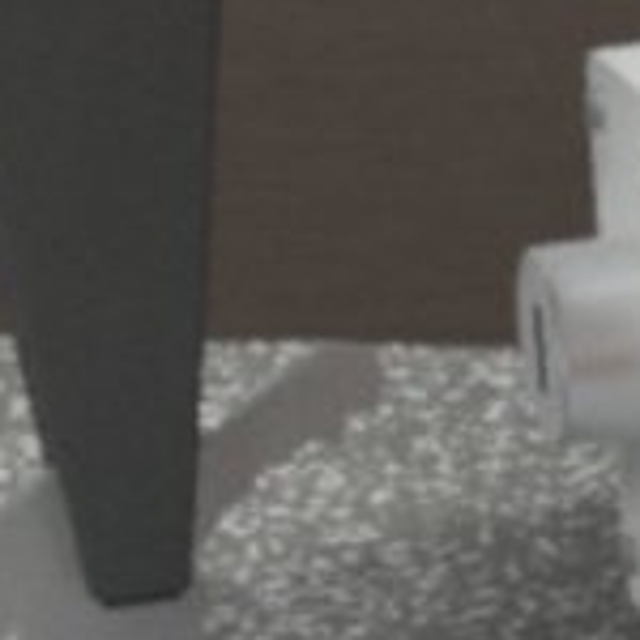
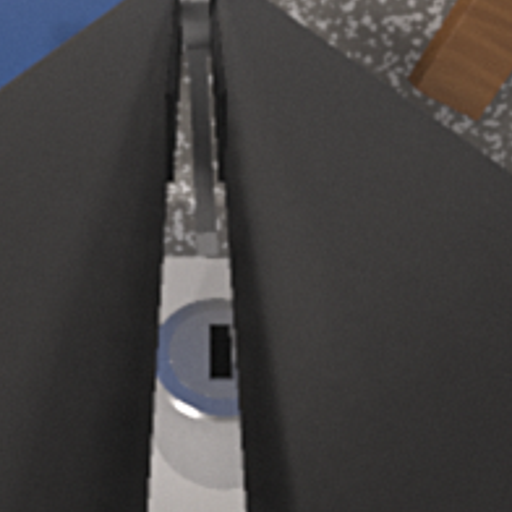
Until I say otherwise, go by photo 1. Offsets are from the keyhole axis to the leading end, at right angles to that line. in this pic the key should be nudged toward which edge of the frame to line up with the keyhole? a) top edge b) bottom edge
b
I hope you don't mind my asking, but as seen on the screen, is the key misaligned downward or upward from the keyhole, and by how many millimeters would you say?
Upward, 1.4 mm
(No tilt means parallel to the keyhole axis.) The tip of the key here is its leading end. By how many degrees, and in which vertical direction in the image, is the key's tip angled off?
30° up
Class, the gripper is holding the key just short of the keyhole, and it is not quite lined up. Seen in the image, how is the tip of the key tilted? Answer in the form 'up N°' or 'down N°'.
up 30°
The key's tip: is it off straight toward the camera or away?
Toward, by 5°.
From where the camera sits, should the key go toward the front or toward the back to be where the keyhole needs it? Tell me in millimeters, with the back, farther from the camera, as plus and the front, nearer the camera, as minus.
+2.3 mm
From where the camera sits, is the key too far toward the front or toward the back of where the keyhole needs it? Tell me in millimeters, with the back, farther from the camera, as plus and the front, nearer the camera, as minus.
-2.3 mm
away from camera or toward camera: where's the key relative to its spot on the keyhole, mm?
toward camera, 2.3 mm
